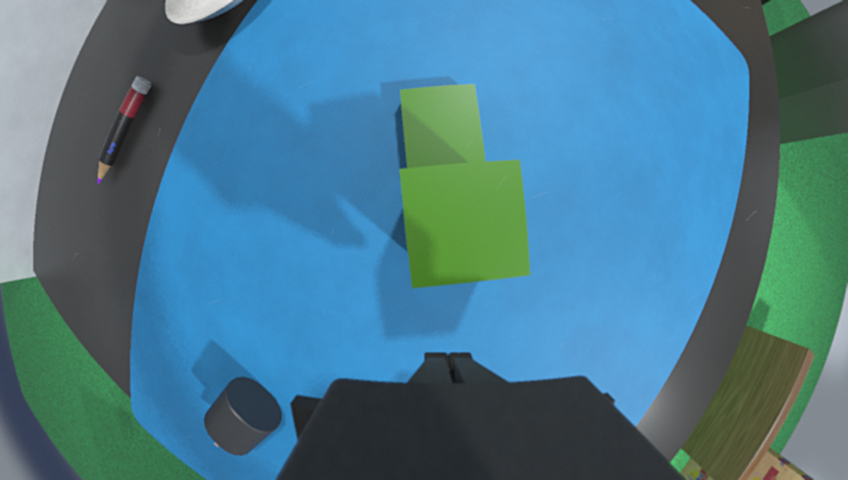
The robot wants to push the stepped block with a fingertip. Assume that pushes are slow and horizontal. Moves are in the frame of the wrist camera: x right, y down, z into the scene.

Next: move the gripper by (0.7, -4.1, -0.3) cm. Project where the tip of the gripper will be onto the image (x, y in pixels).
(466, 259)

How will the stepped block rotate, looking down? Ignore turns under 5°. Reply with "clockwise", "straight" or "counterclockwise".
straight
